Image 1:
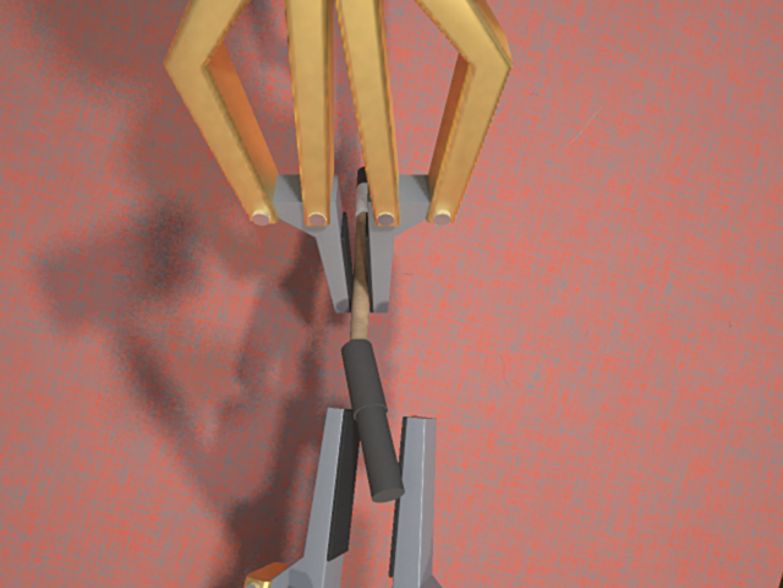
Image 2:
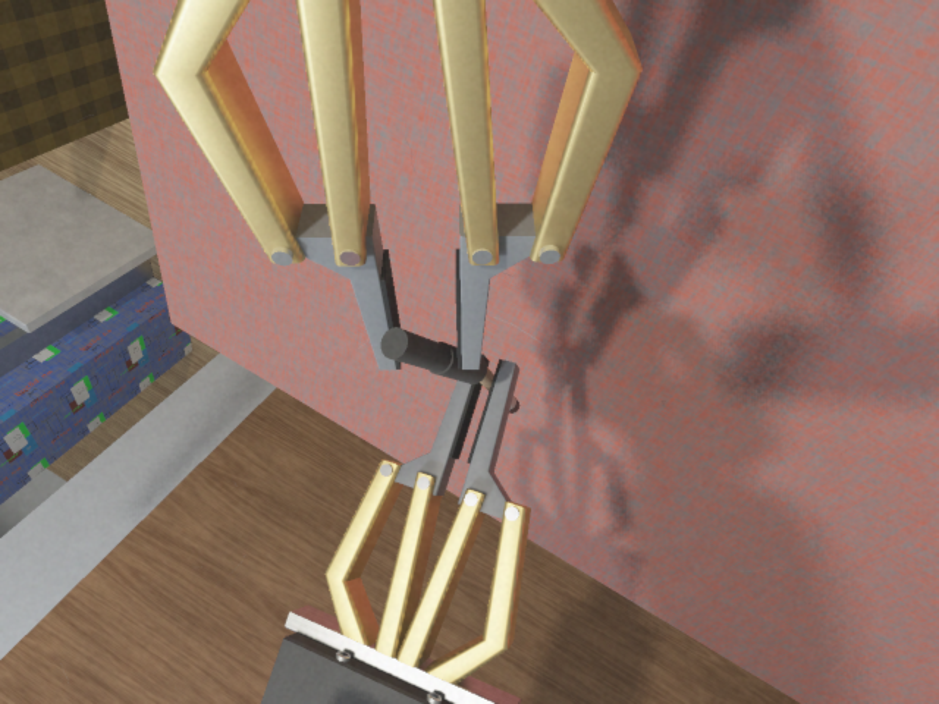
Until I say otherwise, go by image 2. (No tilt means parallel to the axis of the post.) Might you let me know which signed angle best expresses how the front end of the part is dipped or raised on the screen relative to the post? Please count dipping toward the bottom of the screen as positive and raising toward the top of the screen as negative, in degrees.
-3°
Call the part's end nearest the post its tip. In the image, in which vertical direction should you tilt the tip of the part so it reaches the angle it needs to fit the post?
Down
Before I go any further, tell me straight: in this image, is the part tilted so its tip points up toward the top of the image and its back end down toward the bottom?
Yes
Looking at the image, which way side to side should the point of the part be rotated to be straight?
Left
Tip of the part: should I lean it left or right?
Left.
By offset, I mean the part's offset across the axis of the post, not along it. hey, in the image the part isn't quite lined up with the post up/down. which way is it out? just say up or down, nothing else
down
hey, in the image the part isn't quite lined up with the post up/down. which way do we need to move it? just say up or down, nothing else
up
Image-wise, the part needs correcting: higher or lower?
Higher
